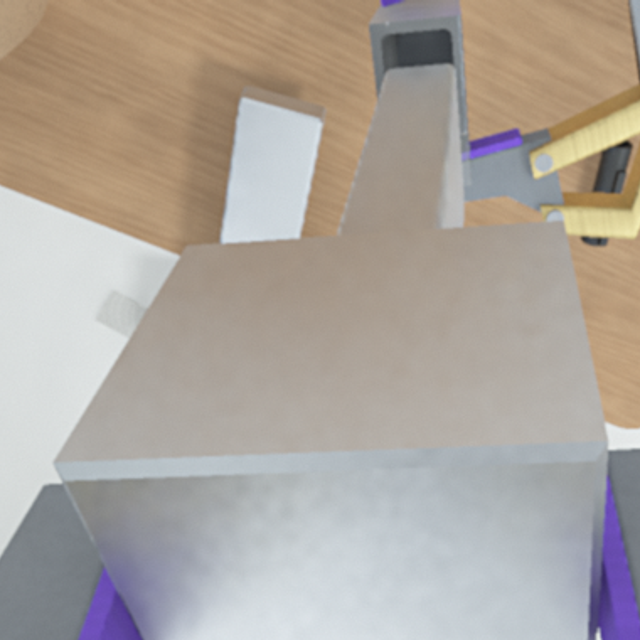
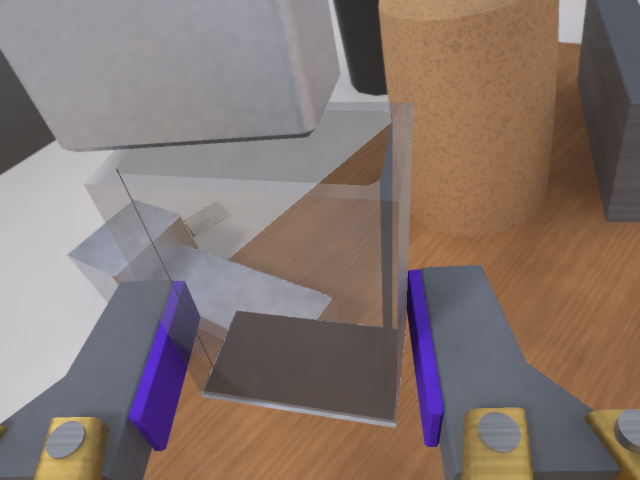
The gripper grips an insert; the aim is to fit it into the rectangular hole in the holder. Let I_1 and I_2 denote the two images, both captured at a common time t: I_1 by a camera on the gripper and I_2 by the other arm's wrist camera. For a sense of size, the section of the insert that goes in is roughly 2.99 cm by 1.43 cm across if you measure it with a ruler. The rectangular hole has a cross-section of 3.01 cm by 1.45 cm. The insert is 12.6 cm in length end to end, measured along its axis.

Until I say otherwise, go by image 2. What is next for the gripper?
Swing the insert's back end 4° right and 4° to the near side, pivoting on its tip. Move the insert 5 mm right and 2 mm to the near side. Then slide it straight in.
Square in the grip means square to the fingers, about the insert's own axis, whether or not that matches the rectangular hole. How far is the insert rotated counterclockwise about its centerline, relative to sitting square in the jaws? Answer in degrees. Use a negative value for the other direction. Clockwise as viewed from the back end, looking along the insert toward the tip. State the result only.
0
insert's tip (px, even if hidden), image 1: (426, 138)
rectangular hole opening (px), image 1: (422, 108)
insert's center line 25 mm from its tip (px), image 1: (420, 185)
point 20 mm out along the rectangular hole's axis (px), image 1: (420, 131)
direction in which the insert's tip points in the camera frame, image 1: [0.05, -0.61, 0.79]
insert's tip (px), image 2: (204, 117)
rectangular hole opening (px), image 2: (256, 141)
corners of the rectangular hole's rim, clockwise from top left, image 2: (166, 108), (394, 111), (379, 186), (110, 173)
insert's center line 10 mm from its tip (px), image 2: (169, 25)
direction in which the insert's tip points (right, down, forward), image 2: [0.19, 0.75, 0.64]
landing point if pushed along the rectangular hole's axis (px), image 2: (211, 141)
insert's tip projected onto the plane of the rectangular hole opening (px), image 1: (426, 135)
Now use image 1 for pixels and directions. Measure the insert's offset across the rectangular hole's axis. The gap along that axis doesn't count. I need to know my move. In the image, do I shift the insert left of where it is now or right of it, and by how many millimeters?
Left of it, 1 mm
